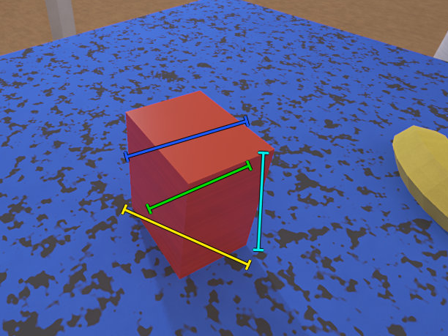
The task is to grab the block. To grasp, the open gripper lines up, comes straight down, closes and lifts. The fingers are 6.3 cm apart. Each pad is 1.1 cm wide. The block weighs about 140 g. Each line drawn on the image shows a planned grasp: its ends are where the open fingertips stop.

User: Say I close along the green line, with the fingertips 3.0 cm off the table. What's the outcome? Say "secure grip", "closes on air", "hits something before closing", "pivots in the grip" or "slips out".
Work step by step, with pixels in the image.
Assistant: Open fingertips: (148, 208) and (249, 165)
Way in: clear.
The fingers overlap it by 3.7 cm from their tips.
Width at the pads: 4.1 cm
Once gripped, the pads press on it head-on.
Weight: about 140 g
Center of mass: (190, 183), 0.2 cm horizontally from the middle of where it's gripped
The pads can hold that.
Answer: secure grip
